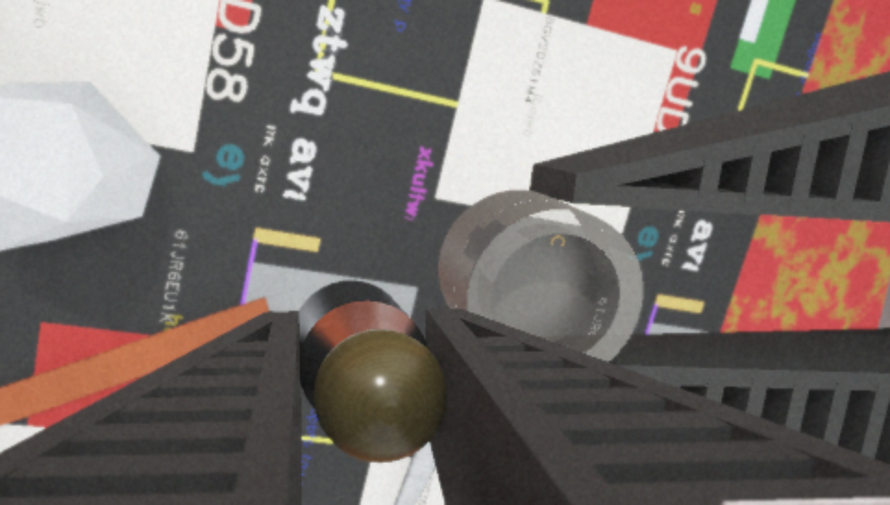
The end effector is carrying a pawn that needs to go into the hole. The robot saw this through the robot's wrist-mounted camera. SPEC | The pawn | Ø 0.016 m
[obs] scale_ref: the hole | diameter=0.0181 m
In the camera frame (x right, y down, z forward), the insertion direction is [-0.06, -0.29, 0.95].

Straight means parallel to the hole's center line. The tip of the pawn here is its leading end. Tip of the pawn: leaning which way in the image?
Left

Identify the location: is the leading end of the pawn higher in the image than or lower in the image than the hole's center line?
Lower

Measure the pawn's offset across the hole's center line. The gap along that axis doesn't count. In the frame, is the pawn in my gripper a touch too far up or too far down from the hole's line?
down

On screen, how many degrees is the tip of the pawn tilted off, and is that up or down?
2°, down

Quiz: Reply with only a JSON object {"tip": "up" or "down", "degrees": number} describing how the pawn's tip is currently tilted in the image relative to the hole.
{"tip": "down", "degrees": 2}

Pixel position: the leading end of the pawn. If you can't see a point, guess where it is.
(349, 337)

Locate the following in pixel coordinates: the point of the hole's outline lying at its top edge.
(559, 234)

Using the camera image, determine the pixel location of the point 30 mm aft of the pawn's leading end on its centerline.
(381, 399)

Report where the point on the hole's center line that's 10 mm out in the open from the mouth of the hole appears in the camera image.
(577, 316)

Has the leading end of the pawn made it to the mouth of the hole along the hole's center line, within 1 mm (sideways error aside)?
Yes

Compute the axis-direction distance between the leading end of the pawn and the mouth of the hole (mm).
0.6 mm

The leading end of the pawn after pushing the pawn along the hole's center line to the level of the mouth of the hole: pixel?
(348, 336)

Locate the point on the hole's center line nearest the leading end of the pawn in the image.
(556, 300)

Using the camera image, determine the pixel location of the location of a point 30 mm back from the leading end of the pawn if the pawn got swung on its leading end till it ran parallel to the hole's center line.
(369, 411)
